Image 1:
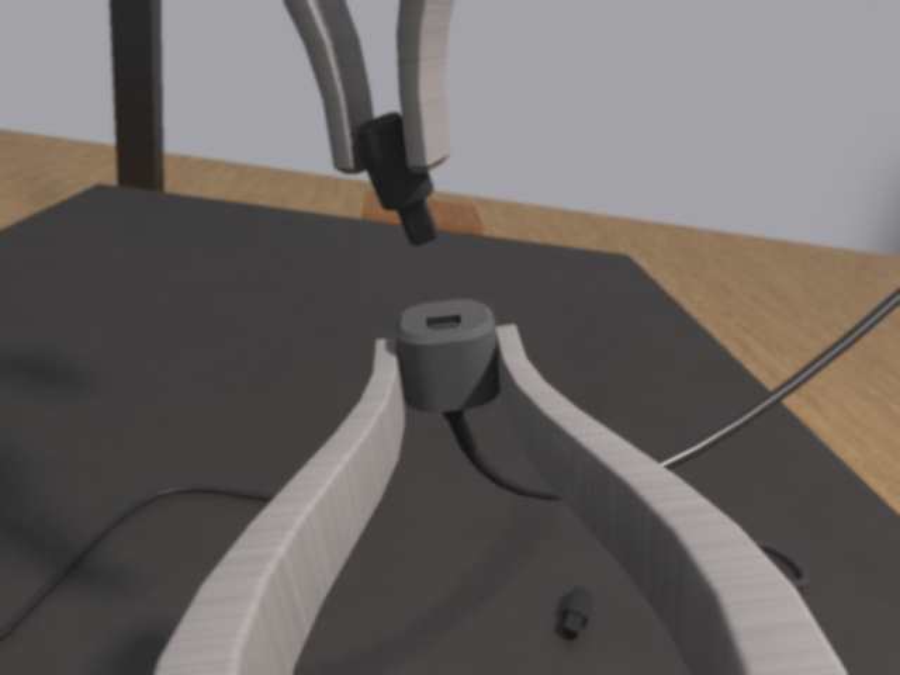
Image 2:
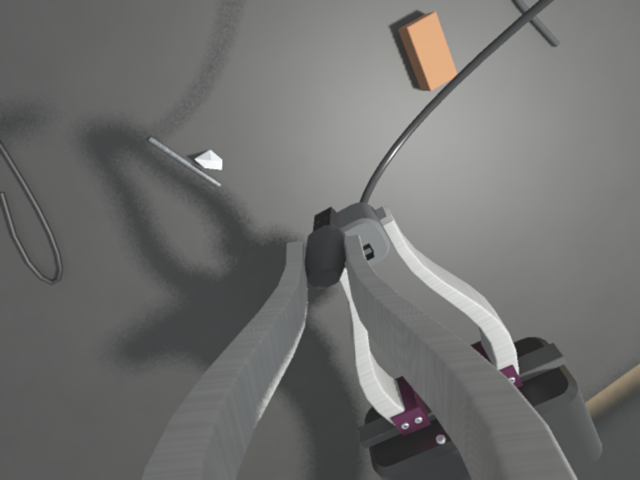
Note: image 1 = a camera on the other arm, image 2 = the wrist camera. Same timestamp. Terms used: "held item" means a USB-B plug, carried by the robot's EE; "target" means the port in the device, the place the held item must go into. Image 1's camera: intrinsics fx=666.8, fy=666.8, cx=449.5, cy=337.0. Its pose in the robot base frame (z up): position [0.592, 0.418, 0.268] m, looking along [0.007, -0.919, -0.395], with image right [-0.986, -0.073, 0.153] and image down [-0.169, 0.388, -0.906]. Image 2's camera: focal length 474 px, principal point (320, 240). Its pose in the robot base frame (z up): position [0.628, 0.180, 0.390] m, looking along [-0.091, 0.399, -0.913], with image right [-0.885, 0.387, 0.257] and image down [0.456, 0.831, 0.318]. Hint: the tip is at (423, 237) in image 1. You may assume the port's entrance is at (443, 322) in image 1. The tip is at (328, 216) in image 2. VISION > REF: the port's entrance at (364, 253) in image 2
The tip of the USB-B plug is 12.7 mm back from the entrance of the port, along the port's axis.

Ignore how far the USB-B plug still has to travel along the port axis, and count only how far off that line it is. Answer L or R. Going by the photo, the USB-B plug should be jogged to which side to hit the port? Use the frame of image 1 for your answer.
R

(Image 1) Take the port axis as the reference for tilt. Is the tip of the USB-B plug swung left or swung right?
It's swung right.

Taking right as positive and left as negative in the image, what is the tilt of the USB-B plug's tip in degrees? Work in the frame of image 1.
13°

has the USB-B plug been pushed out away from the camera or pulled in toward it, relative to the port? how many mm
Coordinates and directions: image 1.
pushed out away from the camera, 28.7 mm

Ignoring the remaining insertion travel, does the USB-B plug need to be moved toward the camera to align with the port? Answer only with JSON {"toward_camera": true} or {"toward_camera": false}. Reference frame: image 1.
{"toward_camera": true}

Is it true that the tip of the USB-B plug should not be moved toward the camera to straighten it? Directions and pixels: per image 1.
No

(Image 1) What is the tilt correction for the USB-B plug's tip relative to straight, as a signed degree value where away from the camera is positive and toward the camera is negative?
-11°
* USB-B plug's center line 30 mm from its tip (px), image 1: (381, 131)
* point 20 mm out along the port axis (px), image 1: (434, 239)
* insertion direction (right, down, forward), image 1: [0.10, 0.91, 0.41]
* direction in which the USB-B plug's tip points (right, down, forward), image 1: [0.31, 0.76, 0.57]
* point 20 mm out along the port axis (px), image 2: (371, 277)
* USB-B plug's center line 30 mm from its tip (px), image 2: (324, 273)
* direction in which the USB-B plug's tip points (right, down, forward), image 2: [0.06, -0.68, 0.73]
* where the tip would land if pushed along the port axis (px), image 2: (326, 204)
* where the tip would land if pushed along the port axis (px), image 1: (429, 282)

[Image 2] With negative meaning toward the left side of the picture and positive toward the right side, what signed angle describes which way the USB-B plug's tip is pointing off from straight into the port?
+9°

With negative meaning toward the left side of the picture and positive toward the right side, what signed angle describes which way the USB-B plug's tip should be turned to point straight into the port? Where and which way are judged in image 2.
-9°
